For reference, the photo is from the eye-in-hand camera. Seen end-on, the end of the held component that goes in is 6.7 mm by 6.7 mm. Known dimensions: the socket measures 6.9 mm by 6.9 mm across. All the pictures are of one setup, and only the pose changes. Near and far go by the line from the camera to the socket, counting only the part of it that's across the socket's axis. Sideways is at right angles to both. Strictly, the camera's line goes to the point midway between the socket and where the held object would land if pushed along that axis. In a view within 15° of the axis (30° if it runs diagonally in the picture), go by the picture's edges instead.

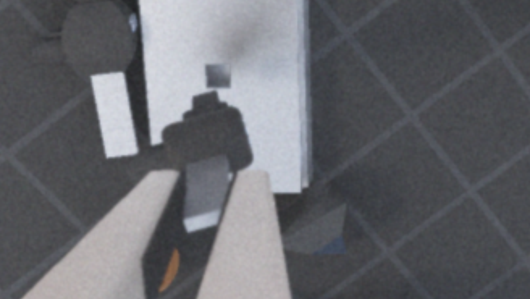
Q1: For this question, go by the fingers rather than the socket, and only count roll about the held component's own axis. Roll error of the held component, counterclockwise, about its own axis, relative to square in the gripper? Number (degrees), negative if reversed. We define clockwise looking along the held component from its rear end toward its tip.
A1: +12
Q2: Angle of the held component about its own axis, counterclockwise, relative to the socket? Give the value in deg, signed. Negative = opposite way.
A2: +13
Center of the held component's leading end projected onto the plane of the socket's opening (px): (217, 80)
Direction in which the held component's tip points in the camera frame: [-0.16, -0.34, 0.93]

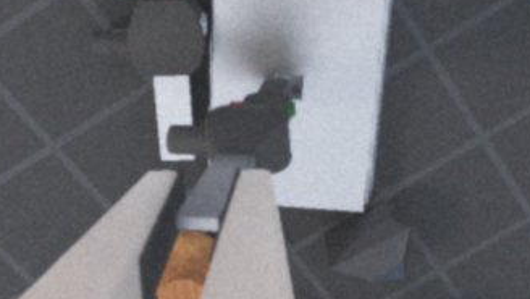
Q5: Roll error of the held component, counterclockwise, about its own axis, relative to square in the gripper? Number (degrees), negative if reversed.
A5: +2
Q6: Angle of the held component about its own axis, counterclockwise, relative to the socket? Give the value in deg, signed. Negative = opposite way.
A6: +7
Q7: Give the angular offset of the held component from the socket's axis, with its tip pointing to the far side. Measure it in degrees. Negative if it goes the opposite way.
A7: -3
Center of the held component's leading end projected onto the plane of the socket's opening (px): (280, 86)
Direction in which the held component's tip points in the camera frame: [0.17, -0.41, 0.90]

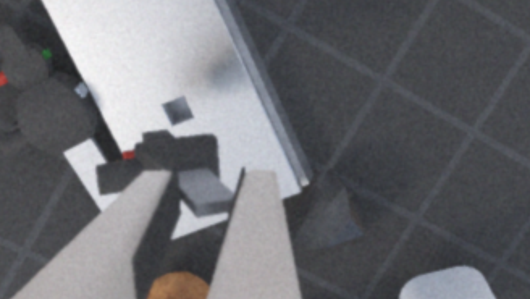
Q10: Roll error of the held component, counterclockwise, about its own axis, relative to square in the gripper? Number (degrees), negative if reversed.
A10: +2
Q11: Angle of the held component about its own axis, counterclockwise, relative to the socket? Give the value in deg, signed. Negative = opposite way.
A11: -21
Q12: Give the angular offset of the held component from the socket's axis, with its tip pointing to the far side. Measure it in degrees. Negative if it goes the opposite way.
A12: +20
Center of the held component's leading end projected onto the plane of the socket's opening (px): (169, 114)
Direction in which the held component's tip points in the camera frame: [-0.41, -0.14, 0.90]

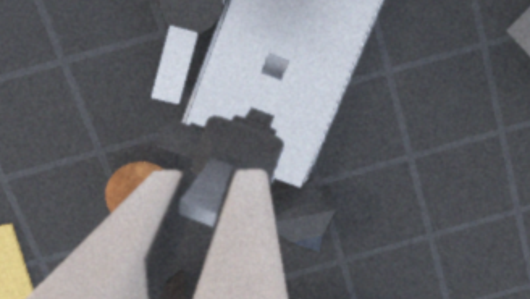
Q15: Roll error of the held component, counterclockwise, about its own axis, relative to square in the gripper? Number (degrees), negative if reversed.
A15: -20
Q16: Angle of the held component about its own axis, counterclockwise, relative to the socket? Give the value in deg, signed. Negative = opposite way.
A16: +2
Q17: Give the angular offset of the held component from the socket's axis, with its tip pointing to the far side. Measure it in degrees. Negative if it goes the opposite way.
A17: +3
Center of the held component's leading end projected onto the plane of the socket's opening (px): (275, 67)
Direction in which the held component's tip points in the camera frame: [0.07, -0.24, 0.97]

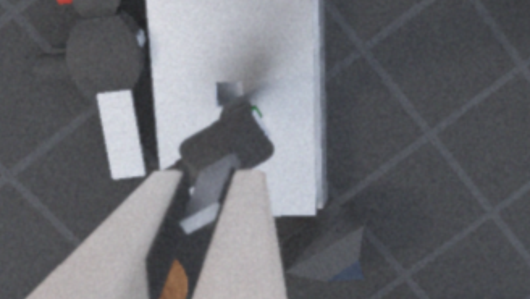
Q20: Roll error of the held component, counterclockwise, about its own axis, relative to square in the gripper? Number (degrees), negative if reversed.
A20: +30
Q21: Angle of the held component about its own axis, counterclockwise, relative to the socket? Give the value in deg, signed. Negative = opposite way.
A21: +30
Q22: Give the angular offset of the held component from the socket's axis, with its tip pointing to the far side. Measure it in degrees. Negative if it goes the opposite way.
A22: 0
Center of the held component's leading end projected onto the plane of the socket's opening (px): (243, 101)
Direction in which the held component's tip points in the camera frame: [-0.01, -0.30, 0.95]

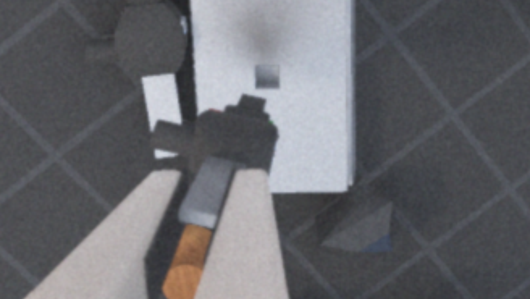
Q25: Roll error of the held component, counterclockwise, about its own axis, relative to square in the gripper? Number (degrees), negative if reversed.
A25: -13
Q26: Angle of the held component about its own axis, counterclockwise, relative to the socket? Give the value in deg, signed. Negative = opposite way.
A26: -13
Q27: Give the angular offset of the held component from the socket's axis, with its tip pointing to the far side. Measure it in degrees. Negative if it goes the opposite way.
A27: -1
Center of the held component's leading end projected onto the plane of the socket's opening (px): (259, 81)
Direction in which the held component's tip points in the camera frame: [0.04, -0.32, 0.95]

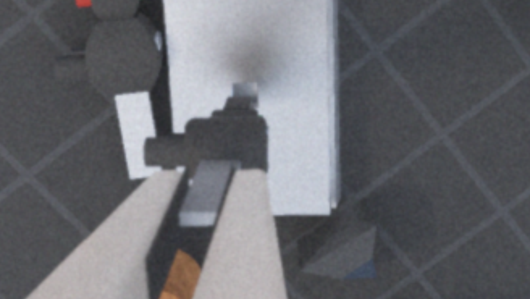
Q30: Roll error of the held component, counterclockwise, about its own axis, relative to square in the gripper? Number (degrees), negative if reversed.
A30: 0
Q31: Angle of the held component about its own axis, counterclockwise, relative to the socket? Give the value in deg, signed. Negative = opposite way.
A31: 0
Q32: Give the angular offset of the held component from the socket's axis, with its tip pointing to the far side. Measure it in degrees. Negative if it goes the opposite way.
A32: 0
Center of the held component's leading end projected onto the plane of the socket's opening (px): (245, 95)
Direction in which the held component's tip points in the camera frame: [-0.01, -0.31, 0.95]

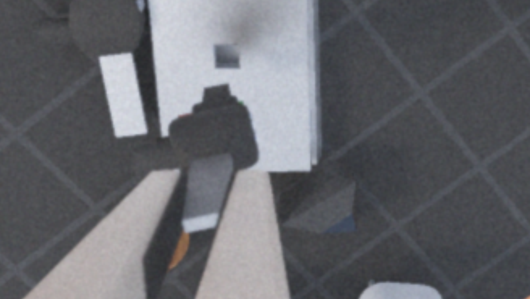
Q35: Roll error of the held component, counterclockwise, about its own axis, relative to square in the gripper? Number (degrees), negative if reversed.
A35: +10
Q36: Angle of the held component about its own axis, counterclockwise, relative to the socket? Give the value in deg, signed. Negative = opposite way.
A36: +10
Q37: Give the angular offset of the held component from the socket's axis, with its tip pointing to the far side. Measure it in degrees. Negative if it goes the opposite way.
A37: +2
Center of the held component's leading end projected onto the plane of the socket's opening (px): (228, 70)
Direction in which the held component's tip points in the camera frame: [-0.11, -0.37, 0.92]
